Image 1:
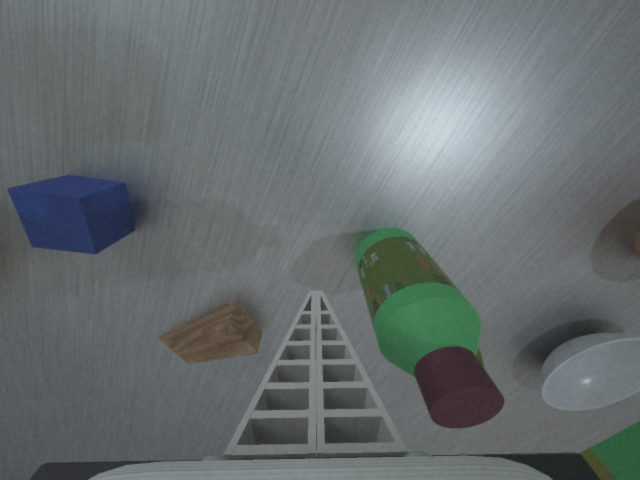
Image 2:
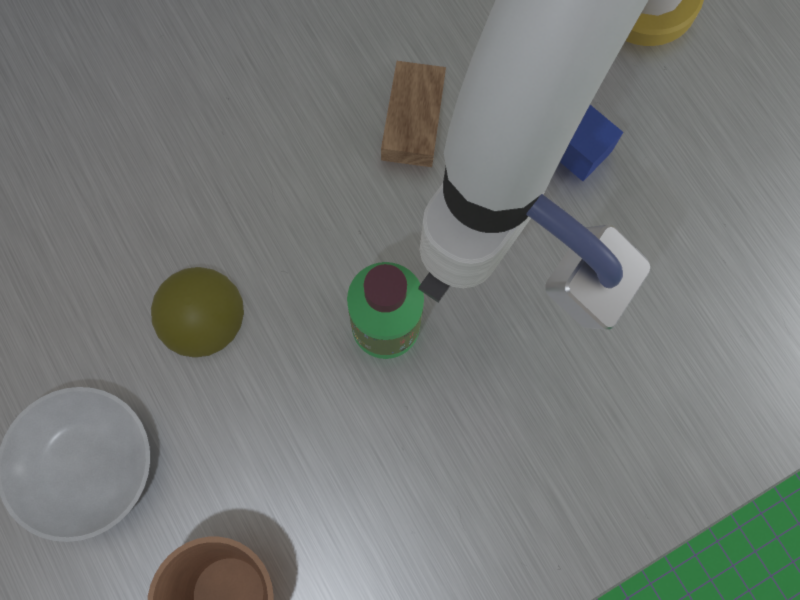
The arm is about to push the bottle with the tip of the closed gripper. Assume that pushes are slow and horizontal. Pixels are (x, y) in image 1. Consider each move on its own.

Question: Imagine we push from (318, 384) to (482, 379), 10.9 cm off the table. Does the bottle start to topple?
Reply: Yes.

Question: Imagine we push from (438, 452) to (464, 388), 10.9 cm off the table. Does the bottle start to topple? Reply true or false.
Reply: true

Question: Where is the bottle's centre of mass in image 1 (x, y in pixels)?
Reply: (407, 296)
